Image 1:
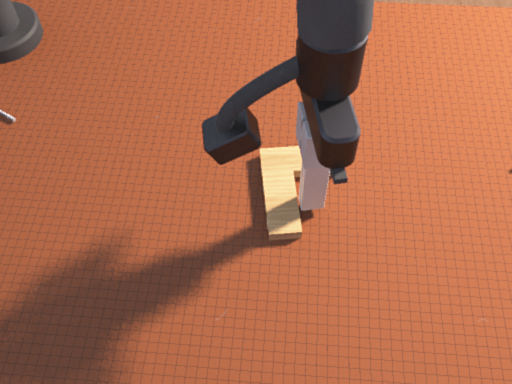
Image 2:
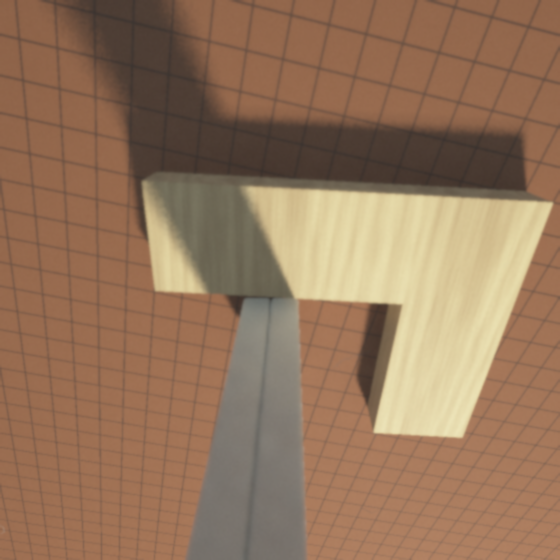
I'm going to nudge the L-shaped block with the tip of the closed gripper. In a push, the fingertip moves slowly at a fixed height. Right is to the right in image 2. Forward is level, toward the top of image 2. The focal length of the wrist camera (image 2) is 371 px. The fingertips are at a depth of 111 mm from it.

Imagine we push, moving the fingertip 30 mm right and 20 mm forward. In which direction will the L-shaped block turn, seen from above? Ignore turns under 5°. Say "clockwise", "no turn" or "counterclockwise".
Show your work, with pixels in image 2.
The push goes from (271, 327) to (380, 267).
In image 2, it goes mostly right.
The center of mass is at (371, 288).
The push's line passes above the center of mass.
Pushing right, above the center of mass, turns it clockwise.
Answer: clockwise
